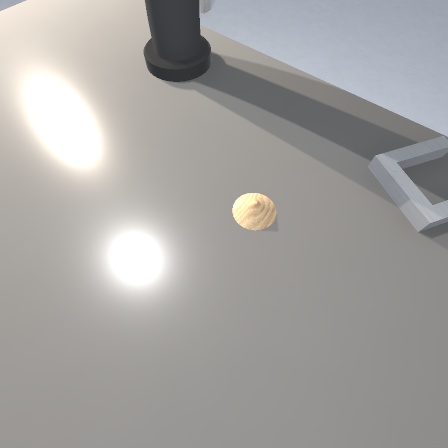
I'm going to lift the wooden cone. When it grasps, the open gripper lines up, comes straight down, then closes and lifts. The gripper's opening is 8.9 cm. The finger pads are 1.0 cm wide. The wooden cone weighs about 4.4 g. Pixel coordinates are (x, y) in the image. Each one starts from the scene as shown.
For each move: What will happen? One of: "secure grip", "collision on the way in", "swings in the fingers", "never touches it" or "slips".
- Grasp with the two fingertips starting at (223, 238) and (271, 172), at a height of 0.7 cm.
slips
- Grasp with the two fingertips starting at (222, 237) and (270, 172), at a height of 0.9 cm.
slips
